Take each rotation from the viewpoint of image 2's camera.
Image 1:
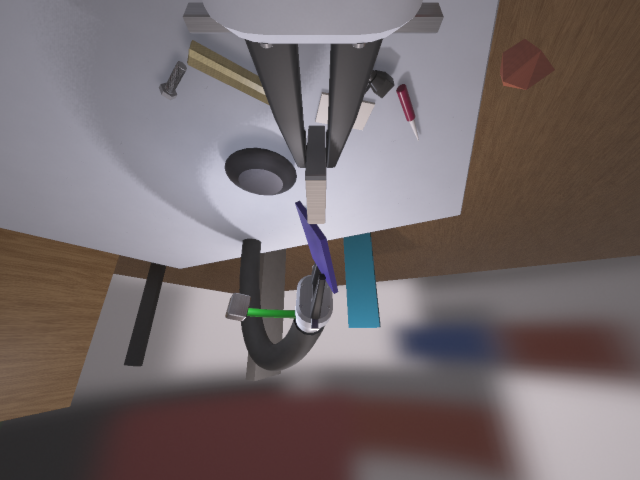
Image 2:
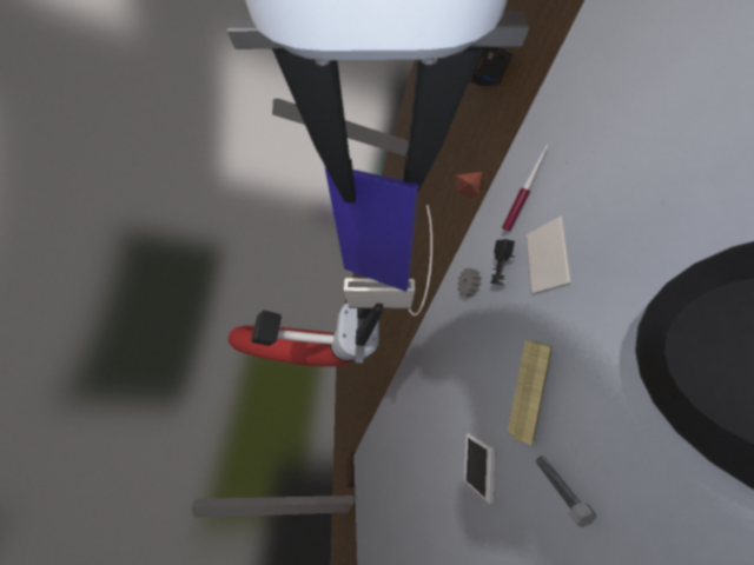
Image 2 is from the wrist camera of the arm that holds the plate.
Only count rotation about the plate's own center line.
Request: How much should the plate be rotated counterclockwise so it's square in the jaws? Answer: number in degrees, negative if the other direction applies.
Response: 25.9

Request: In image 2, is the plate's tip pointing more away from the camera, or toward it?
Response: Away
